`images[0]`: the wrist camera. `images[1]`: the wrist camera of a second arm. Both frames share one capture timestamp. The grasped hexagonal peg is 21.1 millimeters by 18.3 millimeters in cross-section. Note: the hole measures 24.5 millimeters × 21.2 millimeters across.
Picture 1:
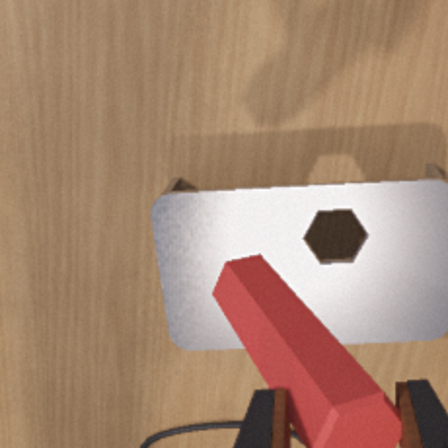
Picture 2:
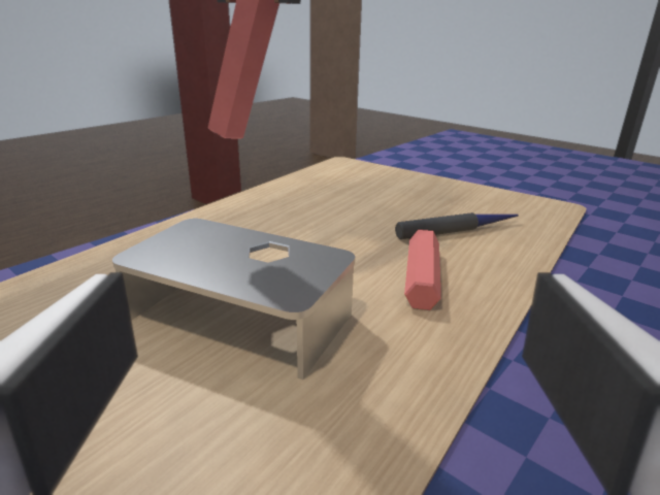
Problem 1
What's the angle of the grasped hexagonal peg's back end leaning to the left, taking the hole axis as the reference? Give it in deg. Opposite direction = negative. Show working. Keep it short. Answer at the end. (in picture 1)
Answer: Tip at (245, 284)
50 mm back along its center line: (309, 369)
If it were straight, that would be at (225, 376)
The difference has a component of 82.7 px to the right
At about 4.45 px/mm, that's 82.7 / 4.45 = 18.6 mm
Its back end leans asin(18.6 / 50) = 22° that way, so its tip points to the left
Final answer: -22
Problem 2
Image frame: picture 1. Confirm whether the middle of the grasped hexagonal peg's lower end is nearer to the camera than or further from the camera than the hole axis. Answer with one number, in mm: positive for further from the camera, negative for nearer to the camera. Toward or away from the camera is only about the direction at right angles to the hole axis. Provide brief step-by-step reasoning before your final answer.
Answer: Picture 1: tip at (245, 284), hole at (335, 236)
Picture 2: tip at (226, 130), hole at (268, 251)
Let g be the gap along the axis, d the offset away from picture 1's camera, and s the offset to the right in picture 1
s ≈ -29.4 mm
In picture 1 it looks 10.5 mm out along the axis: 0.35 g + 0.92 d + 0.16 s = 10.5
In picture 2 it looks 64.5 mm out along the axis: 0.9 g - 0.35 d - 0.27 s = 64.5
Solving: g = 60.3 mm, d = -6.4 mm
Final answer: -6.4
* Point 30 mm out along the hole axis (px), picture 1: (339, 267)
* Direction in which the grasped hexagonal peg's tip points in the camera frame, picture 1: [-0.35, -0.37, 0.86]
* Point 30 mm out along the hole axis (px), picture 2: (266, 199)
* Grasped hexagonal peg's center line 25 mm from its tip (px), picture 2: (237, 85)
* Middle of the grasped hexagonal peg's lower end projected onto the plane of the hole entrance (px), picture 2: (234, 235)
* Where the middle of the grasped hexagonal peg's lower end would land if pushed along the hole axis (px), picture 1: (259, 218)
